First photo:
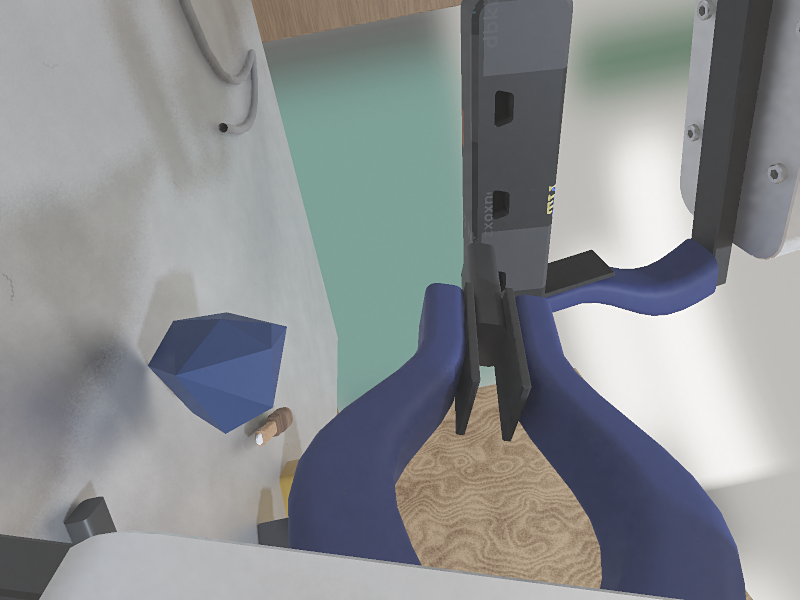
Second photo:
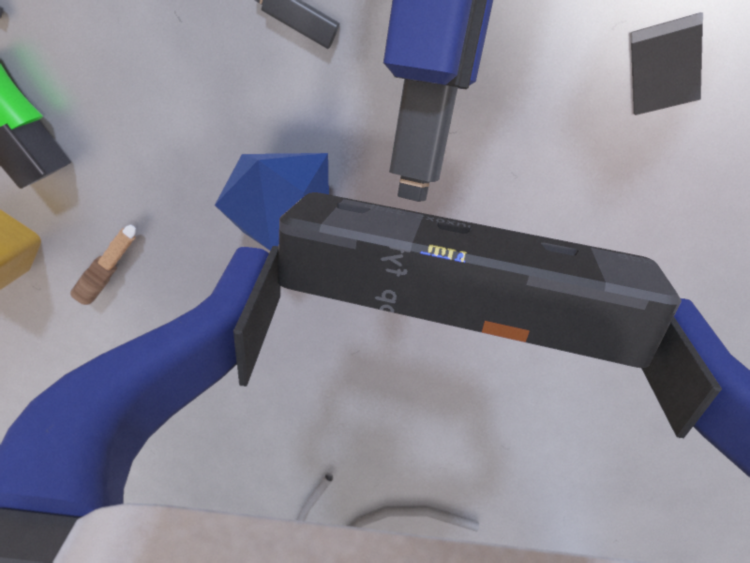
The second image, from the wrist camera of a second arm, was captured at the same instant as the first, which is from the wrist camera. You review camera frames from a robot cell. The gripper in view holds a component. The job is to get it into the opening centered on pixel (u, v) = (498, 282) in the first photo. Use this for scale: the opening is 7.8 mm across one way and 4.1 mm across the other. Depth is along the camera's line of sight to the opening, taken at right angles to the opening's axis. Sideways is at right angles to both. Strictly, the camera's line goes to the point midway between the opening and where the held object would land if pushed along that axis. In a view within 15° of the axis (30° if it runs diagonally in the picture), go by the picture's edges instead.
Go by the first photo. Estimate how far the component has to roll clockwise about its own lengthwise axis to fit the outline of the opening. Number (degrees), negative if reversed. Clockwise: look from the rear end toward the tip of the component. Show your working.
Across its tip, its midline runs from (470, 250) to (483, 252)
Matched to the opening, that would run from (470, 252) to (483, 251)
So it's rolled about 11° clockwise
=> -11

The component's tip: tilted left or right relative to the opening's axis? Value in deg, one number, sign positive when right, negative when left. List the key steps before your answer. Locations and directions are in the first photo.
Tip at (476, 251)
30 mm back along its center line: (483, 327)
If it were straight, that would be at (502, 327)
The difference has a component of 17.7 px left
At about 5.0 px/mm, that's 17.7 / 5.0 = 3.5 mm
Its rear end leans asin(3.5 / 30) = 7° that way, so its tip points right
=> 7

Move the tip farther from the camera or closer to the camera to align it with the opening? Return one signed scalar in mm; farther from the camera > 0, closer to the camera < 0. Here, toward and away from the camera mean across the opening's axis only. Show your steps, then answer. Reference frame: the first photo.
The first photo: tip at (476, 251), opening at (498, 282)
The second photo: tip at (410, 198), opening at (352, 208)
Let g be the gap along the axis, d the offset away from the first photo's camera, and s the offset to the right in the first photo
s ≈ -2.5 mm
In the first photo it looks -9.0 mm out along the axis: 0.59 g + 0.81 d + 0.01 s = -9.0
In the second photo it looks 3.7 mm out along the axis: 0.94 g - 0.03 d - 0.35 s = 3.7
Solving: g = 2.6 mm, d = -13.0 mm
=> 13.0
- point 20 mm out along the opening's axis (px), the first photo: (516, 329)
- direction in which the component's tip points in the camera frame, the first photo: [0.07, -0.59, 0.81]
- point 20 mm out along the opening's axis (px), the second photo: (362, 114)
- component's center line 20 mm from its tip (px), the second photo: (427, 105)
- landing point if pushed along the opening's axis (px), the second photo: (408, 209)
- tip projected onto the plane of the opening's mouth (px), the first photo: (474, 246)

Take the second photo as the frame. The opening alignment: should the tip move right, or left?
left

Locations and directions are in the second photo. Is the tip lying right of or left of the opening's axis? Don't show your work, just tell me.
right
